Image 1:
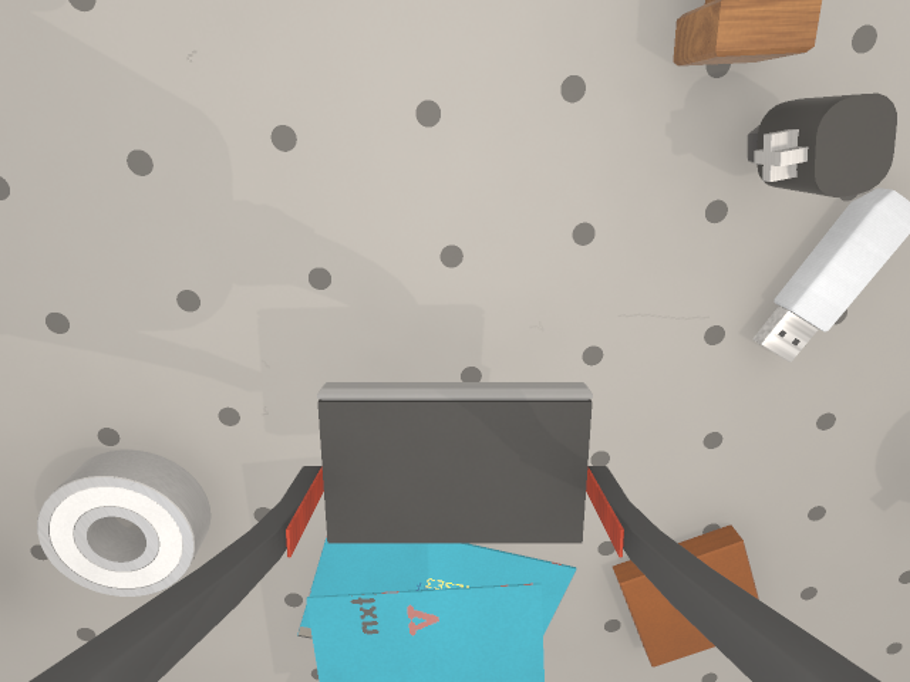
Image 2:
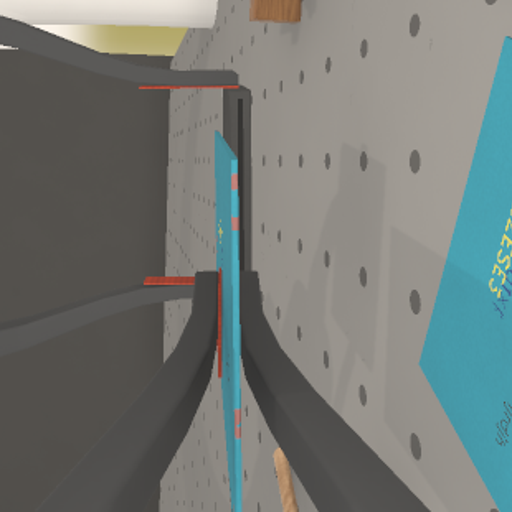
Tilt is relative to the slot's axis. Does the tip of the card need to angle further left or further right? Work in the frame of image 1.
Further right
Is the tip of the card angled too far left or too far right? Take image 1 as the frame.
Too far left
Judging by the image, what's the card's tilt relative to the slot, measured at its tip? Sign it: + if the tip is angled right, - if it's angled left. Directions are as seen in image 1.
-4°
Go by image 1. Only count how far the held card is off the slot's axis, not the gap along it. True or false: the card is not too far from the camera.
True
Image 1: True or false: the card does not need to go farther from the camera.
False
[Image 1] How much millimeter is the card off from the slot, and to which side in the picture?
7.5 mm to the left
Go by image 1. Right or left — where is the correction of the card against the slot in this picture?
Right
